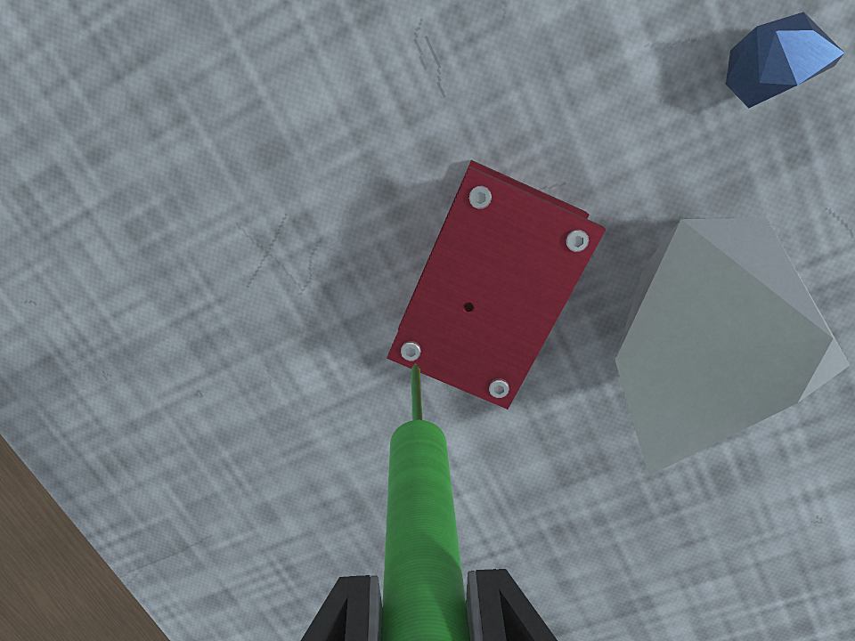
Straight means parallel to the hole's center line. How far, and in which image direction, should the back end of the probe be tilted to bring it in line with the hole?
7° to the left
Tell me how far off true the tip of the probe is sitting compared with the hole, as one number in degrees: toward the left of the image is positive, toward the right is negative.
7°
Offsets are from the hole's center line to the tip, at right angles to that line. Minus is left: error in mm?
-11 mm
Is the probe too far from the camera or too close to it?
Too far from the camera, by 9 mm.
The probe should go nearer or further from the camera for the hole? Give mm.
Nearer, 9 mm.
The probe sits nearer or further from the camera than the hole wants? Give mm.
Further, 9 mm.
